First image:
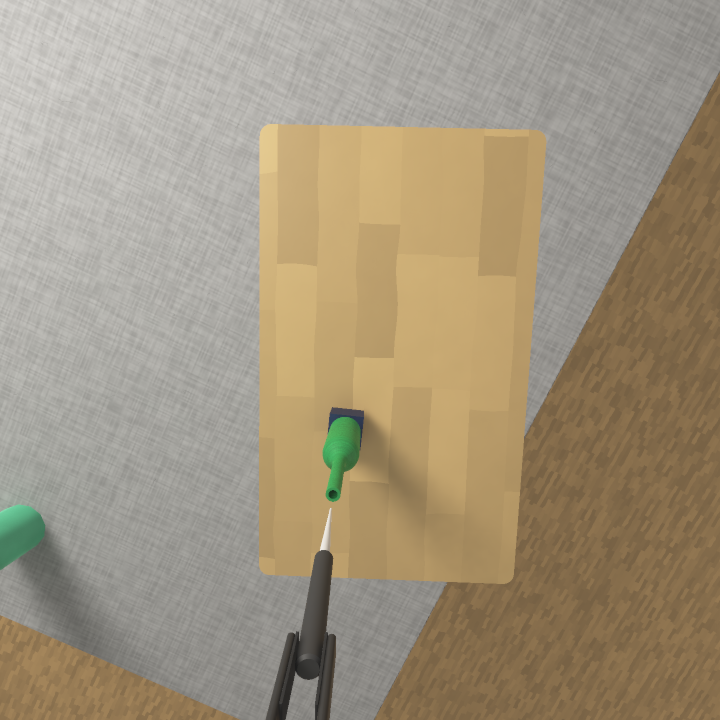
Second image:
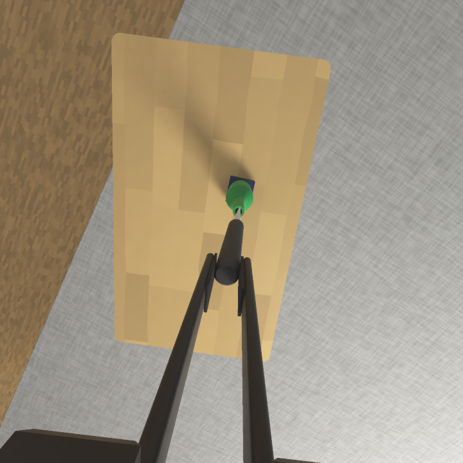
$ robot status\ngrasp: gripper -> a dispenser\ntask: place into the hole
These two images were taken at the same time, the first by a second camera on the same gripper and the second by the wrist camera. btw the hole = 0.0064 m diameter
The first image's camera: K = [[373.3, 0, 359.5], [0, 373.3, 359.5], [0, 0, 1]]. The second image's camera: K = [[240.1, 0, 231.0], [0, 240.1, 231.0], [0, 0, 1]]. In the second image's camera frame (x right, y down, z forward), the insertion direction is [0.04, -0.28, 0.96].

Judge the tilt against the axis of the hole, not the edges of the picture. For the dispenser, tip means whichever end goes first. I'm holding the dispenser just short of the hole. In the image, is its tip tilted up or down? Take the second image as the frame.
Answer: Up
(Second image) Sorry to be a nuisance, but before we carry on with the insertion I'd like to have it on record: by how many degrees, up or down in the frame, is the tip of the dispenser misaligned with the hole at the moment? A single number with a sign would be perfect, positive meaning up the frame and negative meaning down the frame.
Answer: +2°
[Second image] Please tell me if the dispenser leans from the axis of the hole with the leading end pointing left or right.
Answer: Right
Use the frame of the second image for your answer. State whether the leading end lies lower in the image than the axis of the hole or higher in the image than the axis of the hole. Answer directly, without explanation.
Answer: Higher
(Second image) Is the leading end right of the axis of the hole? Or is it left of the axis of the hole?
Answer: Right
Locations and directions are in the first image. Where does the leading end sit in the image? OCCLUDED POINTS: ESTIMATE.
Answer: [330, 508]
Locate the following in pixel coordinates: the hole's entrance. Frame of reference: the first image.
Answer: [333, 494]
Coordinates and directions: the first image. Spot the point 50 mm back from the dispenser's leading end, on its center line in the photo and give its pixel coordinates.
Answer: [324, 553]
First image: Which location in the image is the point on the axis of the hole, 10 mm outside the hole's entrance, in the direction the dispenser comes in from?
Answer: [331, 501]
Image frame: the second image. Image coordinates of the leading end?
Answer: [239, 207]
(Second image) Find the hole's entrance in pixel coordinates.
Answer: [238, 211]
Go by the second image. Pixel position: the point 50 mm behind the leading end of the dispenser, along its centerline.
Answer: [236, 224]
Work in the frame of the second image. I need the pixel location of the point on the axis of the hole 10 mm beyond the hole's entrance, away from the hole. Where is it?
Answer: [238, 213]
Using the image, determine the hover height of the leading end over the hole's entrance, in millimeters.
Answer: 9.6 mm
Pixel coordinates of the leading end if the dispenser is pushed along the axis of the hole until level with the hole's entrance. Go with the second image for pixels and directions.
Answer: [239, 205]
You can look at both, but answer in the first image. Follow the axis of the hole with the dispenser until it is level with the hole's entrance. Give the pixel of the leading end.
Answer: [332, 501]
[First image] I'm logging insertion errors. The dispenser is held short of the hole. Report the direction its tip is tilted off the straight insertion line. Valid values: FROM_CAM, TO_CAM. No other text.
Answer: FROM_CAM
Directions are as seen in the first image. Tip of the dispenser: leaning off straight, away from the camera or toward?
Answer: Away
